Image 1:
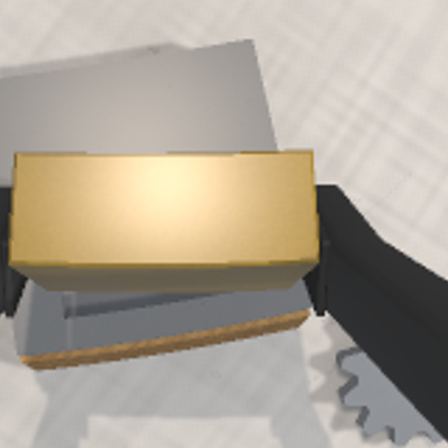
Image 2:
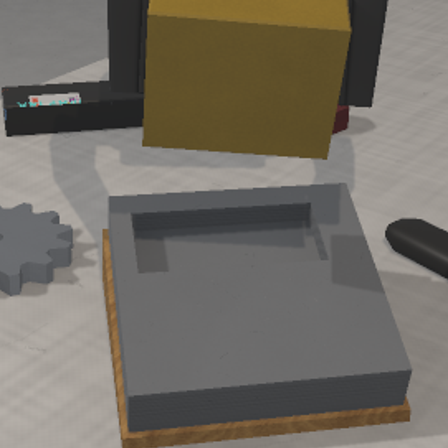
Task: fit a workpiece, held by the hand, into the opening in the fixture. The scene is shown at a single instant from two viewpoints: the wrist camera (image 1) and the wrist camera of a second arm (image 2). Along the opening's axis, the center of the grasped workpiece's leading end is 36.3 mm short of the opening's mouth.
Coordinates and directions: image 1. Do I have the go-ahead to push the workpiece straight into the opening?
No. Turn the workpiece 10° anticlockwise, as seen from its rear end. Move the workpiece 0.26 cm toward the top of the picture. Then push it straight in.
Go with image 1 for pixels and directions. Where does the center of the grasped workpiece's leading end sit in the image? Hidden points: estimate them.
[167, 248]
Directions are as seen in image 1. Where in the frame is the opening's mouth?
[165, 255]
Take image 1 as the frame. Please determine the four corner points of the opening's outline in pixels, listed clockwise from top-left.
[50, 224], [262, 189], [282, 281], [63, 318]
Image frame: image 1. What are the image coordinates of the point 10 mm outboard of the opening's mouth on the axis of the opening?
[165, 250]
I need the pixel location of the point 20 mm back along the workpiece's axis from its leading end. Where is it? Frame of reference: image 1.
[165, 232]
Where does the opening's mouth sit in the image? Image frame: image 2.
[228, 236]
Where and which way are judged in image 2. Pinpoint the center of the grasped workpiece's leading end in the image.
[235, 131]
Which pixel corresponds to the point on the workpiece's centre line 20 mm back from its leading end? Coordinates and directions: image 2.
[242, 71]
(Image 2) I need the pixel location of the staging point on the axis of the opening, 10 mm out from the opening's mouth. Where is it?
[230, 210]
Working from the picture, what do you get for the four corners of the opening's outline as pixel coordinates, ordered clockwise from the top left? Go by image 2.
[130, 213], [311, 202], [329, 259], [138, 273]
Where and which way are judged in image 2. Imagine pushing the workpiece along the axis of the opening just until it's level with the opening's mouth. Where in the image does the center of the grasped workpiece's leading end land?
[227, 230]
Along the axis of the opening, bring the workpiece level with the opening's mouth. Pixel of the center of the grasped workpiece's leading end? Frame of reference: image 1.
[167, 265]
